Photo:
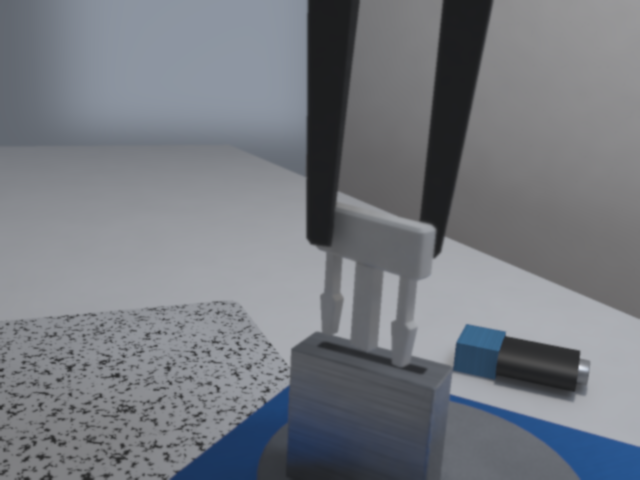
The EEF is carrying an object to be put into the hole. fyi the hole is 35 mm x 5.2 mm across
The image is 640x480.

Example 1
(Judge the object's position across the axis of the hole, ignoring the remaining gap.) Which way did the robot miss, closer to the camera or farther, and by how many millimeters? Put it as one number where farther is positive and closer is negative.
-6.2 mm
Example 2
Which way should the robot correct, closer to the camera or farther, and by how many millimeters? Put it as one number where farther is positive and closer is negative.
+6.2 mm
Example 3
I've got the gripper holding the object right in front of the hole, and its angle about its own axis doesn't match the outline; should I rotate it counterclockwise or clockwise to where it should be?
Rotate it 17° counterclockwise.
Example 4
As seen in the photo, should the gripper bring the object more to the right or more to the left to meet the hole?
It should bring it more to the right.
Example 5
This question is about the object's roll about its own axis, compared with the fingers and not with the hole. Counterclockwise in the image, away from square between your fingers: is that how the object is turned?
No
